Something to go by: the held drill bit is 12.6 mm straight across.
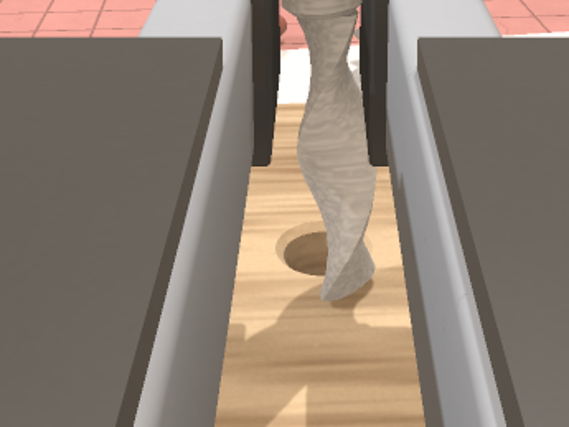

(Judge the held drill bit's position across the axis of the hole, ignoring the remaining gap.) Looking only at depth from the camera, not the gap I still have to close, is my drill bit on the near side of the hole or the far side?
It's on the near side.
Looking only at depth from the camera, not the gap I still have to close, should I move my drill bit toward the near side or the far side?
Toward the far side.
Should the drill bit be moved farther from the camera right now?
Yes
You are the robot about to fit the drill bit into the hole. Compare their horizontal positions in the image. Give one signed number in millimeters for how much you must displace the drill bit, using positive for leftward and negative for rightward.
+4 mm
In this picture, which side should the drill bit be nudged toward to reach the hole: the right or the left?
It should be nudged toward the left.
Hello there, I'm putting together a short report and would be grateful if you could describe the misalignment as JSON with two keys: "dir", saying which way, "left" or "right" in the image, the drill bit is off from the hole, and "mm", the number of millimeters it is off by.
{"dir": "right", "mm": 4}
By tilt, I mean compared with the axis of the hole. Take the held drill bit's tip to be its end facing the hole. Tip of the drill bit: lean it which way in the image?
Left
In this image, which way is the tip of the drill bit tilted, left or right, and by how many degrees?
Right, 5 degrees
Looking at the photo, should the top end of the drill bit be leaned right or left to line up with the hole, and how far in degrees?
Right, 5°
